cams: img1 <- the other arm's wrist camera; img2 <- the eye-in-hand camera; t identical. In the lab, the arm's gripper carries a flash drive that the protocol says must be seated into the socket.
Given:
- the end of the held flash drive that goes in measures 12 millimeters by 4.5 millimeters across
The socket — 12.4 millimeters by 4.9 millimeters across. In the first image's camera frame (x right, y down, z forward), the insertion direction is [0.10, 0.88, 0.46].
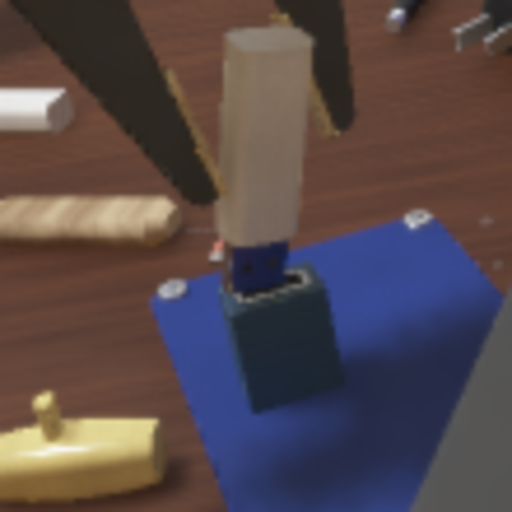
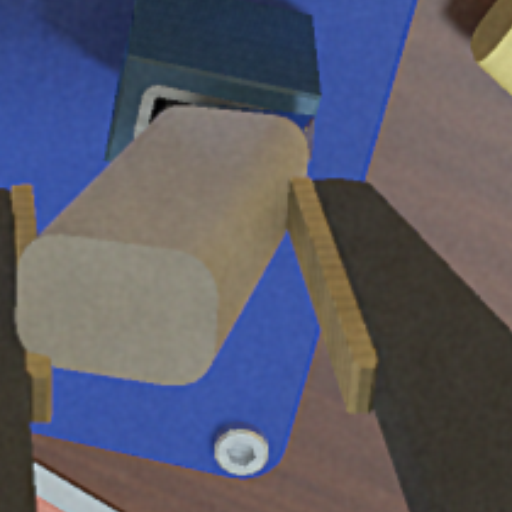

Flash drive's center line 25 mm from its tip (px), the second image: [197, 202]
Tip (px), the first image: [252, 284]
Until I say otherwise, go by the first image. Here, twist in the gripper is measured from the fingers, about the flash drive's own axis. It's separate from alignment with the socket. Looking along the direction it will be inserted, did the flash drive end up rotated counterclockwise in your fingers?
No
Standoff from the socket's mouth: 3 mm
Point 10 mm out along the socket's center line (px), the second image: [208, 172]
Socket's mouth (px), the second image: [210, 130]
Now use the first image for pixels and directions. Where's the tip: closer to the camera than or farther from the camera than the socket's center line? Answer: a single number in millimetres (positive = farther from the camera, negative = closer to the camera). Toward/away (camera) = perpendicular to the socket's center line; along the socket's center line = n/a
-3
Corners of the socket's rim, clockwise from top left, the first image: [237, 289], [297, 271], [304, 282], [243, 300]
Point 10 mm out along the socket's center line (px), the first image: [261, 242]
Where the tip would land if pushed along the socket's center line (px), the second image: [252, 119]
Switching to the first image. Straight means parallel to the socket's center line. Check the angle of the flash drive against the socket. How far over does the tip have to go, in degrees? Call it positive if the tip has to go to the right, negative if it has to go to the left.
+13°
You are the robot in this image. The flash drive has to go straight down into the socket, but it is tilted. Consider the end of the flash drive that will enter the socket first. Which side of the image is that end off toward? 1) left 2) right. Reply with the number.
1
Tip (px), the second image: [252, 130]
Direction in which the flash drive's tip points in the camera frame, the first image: [-0.15, 0.87, 0.46]
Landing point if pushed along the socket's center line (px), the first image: [255, 296]
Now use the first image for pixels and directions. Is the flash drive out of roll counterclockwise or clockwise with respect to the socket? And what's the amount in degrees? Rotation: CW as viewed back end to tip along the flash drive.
10 degrees counterclockwise
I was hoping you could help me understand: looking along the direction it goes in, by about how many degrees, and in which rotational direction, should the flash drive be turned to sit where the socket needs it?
10° clockwise
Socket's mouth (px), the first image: [271, 285]
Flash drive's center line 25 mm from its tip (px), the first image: [260, 171]
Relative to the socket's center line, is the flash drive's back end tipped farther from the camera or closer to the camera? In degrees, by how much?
4 degrees closer
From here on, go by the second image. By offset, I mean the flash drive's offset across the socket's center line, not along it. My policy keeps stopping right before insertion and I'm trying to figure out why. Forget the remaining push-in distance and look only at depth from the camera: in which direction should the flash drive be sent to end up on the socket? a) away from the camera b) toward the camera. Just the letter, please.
a
